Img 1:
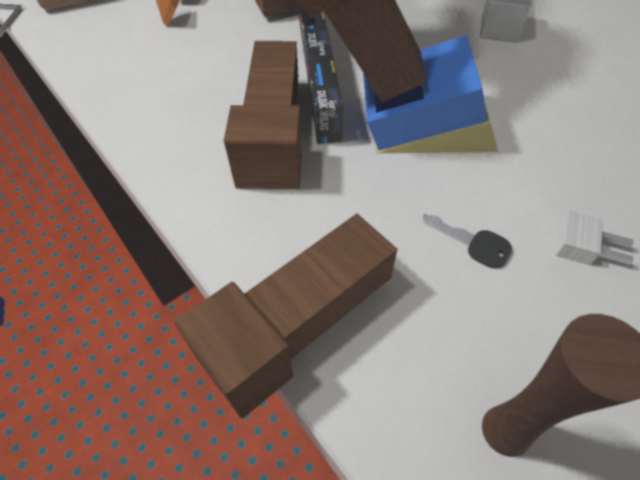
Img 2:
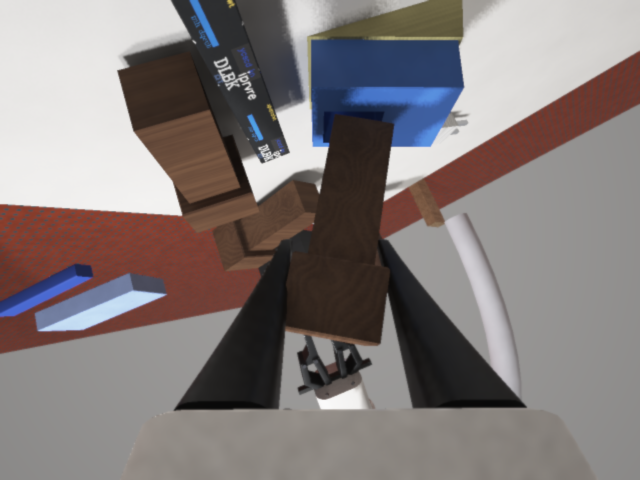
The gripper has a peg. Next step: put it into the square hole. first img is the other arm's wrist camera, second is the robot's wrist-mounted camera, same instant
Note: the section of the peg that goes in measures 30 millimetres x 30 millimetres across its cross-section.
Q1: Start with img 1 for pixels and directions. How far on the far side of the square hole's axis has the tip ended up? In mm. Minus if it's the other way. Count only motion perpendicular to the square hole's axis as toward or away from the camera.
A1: 3

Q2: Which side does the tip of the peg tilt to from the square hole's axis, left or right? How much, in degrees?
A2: 10° right

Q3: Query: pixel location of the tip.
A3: [401, 76]

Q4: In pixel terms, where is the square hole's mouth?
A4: [397, 90]

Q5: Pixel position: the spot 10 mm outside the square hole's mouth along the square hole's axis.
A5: [393, 78]

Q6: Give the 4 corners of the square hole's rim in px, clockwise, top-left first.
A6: [372, 81], [418, 67], [424, 99], [375, 113]

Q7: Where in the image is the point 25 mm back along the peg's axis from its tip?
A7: [384, 47]

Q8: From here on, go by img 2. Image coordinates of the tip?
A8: [361, 134]

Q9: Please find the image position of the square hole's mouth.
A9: [351, 128]

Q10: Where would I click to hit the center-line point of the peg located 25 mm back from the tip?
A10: [354, 176]

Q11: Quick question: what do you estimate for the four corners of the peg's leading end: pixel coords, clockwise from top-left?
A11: [334, 113], [394, 123], [383, 153], [332, 144]

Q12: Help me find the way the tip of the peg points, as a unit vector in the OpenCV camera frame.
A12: [0.18, -0.94, 0.28]

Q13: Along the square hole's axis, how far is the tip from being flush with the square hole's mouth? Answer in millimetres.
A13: 6 mm

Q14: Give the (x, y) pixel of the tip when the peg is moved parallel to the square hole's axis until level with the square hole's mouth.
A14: [360, 124]

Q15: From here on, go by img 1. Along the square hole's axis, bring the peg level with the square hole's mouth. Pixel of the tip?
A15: [403, 84]
